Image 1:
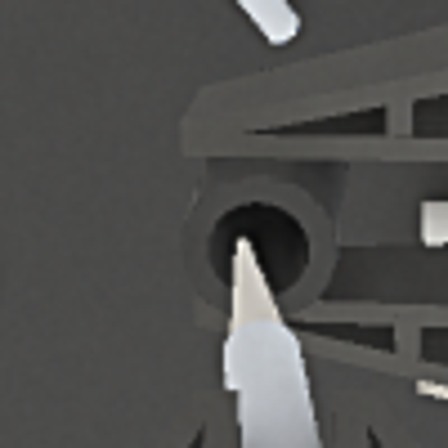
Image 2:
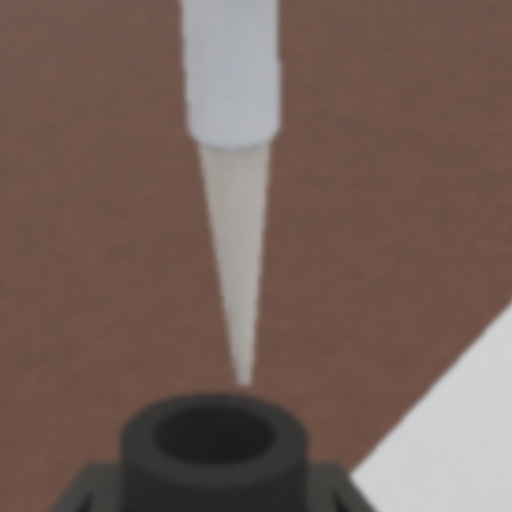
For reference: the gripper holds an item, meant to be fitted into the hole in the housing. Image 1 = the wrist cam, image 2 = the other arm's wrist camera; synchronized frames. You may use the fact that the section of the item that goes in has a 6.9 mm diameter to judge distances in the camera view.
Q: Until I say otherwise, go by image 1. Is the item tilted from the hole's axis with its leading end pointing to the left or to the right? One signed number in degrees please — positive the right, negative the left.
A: -9.7

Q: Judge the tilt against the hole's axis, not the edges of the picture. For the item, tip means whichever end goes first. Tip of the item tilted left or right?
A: Left

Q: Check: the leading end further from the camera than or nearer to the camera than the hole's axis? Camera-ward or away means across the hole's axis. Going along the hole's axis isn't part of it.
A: Nearer

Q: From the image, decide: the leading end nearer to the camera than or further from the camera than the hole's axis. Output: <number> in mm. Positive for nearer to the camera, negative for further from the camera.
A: 2.6

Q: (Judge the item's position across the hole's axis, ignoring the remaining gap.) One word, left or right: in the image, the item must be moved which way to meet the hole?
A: right

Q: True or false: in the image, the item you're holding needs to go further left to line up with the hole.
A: False

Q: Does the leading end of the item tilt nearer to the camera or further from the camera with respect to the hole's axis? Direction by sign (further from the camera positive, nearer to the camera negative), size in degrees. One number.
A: -0.1
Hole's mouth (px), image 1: (258, 250)
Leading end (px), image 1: (242, 244)
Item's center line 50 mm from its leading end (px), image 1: (276, 443)
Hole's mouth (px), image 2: (214, 434)
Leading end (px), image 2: (243, 381)
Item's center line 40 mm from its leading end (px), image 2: (230, 29)
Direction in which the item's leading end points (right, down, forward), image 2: [0.04, 0.80, 0.59]
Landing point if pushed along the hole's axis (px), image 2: (242, 428)
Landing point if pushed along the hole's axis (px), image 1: (246, 228)
